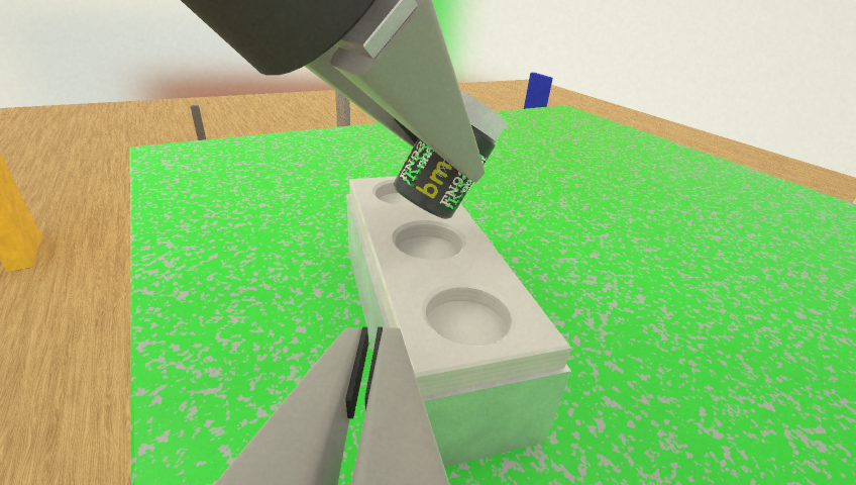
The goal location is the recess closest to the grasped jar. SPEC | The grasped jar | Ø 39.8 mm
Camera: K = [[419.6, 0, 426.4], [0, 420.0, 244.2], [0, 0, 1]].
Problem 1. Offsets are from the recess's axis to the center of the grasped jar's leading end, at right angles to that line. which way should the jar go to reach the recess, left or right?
right
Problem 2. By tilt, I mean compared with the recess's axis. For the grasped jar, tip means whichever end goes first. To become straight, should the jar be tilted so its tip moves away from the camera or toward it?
It should be tilted so its tip moves away from the camera.
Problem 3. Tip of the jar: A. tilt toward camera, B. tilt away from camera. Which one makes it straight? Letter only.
B
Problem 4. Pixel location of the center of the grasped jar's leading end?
[421, 202]
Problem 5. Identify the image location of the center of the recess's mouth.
[429, 238]
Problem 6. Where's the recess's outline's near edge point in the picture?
[428, 257]
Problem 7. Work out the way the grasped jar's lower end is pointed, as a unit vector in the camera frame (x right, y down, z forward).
[-0.51, 0.83, 0.22]
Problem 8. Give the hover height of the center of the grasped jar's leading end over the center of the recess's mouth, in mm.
23 mm
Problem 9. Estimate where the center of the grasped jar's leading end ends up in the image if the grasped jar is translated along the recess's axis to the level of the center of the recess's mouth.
[418, 236]
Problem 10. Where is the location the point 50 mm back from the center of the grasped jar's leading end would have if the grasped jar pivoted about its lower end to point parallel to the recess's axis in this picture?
[426, 117]
